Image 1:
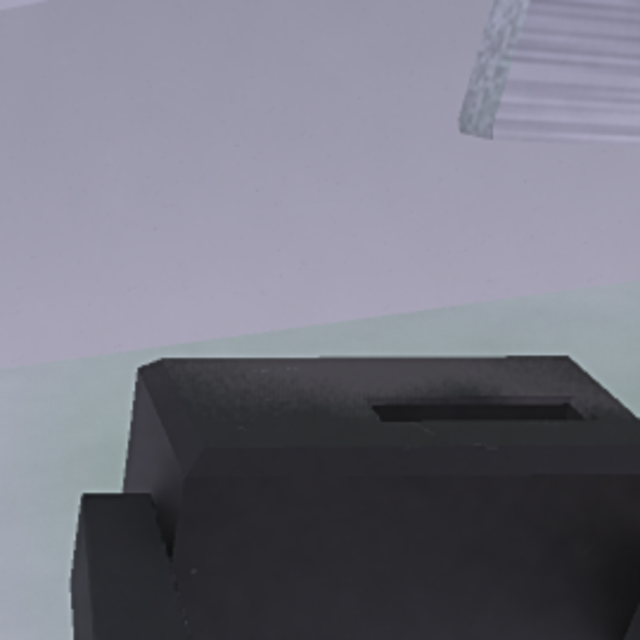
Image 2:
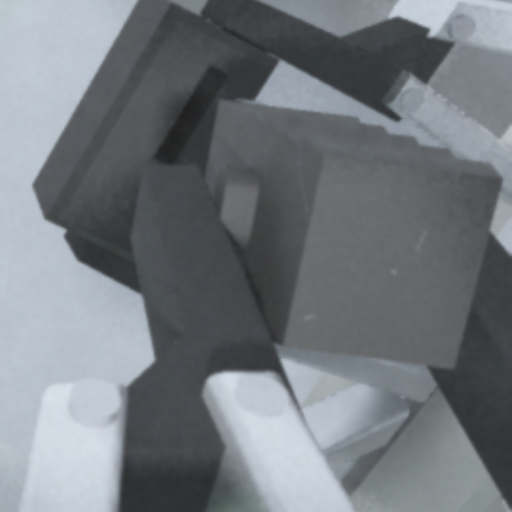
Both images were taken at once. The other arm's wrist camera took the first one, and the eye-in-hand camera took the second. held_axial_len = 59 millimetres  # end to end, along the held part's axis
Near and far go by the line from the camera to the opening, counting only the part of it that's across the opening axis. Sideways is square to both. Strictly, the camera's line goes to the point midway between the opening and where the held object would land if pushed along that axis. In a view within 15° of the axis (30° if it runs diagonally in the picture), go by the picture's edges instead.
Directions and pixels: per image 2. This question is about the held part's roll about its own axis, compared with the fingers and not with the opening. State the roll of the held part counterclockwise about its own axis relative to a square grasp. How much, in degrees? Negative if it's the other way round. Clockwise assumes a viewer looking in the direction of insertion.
-8

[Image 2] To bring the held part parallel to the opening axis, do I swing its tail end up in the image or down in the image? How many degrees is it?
8° down

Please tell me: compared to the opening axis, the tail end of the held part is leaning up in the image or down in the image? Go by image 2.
Up

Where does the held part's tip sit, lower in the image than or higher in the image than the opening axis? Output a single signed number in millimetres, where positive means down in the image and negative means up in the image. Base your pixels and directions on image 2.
0.0

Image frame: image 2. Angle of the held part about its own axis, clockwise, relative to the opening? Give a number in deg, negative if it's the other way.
-20

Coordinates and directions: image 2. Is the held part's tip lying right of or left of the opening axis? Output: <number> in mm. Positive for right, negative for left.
-0.1
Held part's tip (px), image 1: x=558, y=140
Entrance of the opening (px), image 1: x=479, y=408
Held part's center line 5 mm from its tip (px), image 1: x=579, y=75
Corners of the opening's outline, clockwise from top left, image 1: x=370, y=399, x=571, y=398, x=591, y=417, x=384, y=418
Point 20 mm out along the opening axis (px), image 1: x=543, y=192
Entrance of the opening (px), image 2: x=191, y=117
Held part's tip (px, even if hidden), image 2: x=233, y=159
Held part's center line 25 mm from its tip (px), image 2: x=282, y=192
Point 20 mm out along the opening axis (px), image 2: x=225, y=151
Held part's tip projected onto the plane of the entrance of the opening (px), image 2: x=191, y=117
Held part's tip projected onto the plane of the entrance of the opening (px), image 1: x=478, y=408

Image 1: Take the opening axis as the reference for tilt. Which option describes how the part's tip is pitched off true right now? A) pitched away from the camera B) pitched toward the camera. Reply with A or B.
B

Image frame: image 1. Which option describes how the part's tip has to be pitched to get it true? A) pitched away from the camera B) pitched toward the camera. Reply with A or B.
A
